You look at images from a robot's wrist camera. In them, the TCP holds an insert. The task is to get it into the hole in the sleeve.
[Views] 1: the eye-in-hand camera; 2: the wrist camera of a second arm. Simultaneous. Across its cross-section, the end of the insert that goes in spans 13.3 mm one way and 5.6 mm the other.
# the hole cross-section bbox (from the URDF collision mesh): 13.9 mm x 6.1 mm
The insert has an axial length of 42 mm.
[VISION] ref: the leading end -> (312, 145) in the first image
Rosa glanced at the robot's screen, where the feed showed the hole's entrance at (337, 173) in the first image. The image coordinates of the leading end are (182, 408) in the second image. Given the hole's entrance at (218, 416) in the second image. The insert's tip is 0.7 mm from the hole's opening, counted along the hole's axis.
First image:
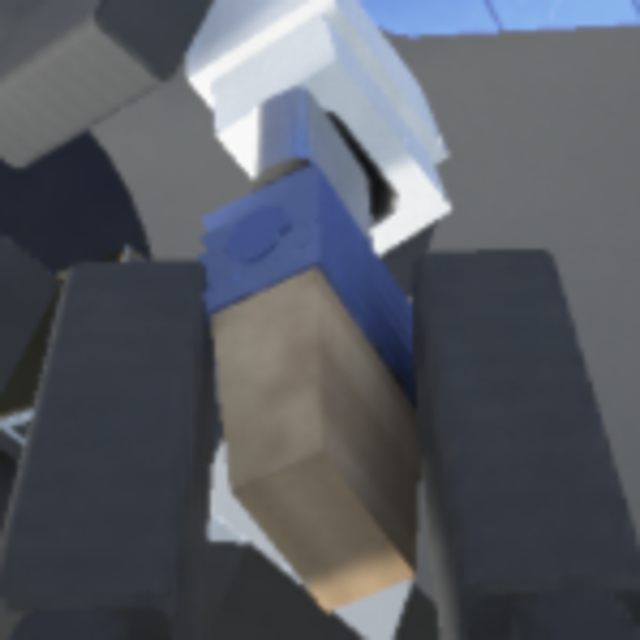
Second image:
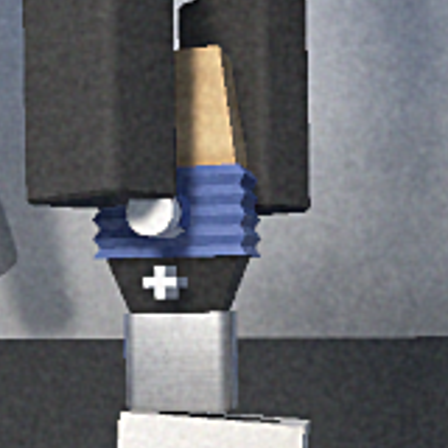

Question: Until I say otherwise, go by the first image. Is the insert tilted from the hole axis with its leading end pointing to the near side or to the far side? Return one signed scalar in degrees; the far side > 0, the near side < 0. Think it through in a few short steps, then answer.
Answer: If it were straight, the insert would be seen about 34° from end-on
It's seen about 33° from end-on
Its rear end leans 34 - 33 = 1° to the near side, so its leading end points to the far side
So: 1
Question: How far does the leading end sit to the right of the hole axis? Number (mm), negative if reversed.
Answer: -1.6
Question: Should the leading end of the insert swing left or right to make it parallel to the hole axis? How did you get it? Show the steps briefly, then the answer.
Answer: Leading end at (312, 145)
30 mm back along its center line: (320, 386)
If it were straight, that would be at (372, 383)
The difference has a component of 51.0 px left
At about 14.4 px/mm, that's 51.0 / 14.4 = 3.5 mm
Its rear end leans asin(3.5 / 30) = 7° that way, so its leading end points right
So: left
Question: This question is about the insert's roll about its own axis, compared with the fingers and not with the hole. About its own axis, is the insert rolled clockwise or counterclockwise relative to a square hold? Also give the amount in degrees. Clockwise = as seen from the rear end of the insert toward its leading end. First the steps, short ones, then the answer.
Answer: Across its leading end, its midline runs from (287, 157) to (338, 133)
Square in the fingers, that would run from (283, 146) to (341, 144)
So it's rolled about 28° counterclockwise
So: counterclockwise, 28 degrees
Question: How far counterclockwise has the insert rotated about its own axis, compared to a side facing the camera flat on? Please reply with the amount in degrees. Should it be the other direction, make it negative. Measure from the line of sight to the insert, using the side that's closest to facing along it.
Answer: 28
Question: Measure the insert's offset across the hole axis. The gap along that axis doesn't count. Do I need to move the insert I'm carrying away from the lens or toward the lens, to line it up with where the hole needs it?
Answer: I need to move it away from the lens.
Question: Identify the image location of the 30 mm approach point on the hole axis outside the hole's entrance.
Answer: (402, 414)
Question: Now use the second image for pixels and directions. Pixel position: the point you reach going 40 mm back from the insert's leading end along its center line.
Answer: (176, 76)
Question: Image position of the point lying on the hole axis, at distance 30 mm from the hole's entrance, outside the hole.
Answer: (234, 169)
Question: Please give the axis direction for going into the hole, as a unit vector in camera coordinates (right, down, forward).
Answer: [-0.07, 0.99, -0.09]
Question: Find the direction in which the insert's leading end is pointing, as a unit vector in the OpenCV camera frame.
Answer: [0.02, 1.00, 0.00]
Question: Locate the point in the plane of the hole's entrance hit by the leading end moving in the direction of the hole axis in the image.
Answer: (181, 413)
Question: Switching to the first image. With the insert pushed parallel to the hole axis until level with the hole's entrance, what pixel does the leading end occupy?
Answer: (311, 141)
